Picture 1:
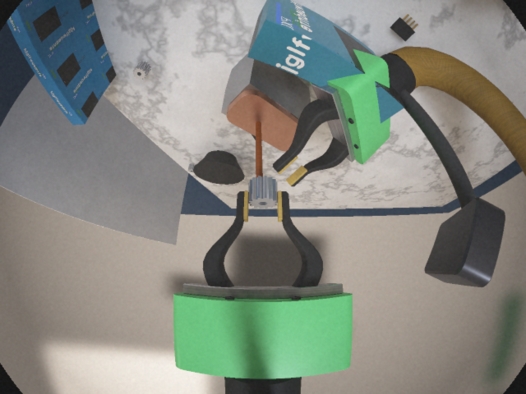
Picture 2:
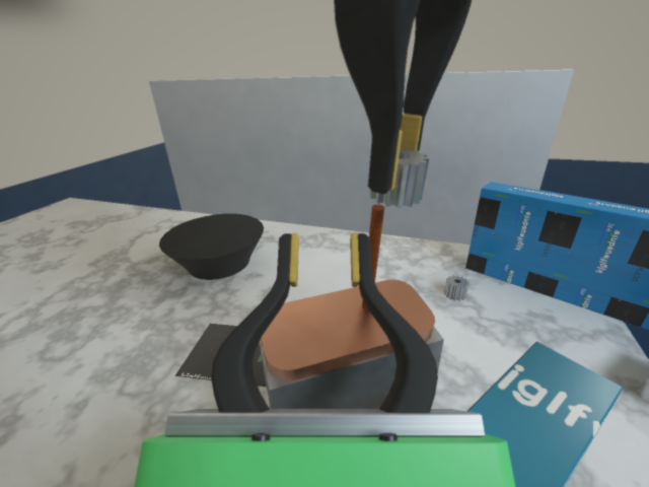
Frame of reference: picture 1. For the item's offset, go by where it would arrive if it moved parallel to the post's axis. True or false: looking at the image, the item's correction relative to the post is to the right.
False
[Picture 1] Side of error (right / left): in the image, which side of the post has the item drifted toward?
Right
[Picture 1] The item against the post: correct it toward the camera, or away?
away
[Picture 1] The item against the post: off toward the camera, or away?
toward the camera
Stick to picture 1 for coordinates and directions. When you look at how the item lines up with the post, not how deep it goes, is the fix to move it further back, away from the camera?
Yes
